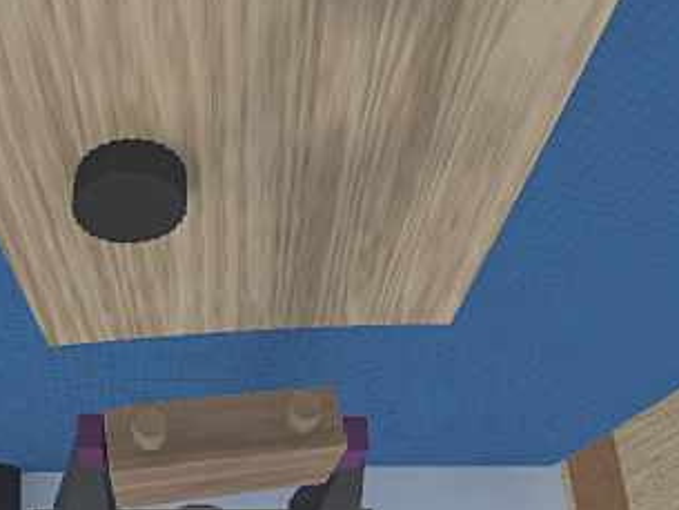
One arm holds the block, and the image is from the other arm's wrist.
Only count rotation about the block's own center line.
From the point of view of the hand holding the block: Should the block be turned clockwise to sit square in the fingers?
no
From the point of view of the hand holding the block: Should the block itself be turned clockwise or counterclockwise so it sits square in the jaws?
counterclockwise
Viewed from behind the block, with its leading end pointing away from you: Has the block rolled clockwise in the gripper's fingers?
yes
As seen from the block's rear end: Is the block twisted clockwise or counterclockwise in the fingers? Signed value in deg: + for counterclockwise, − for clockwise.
-8
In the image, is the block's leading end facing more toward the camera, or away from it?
toward
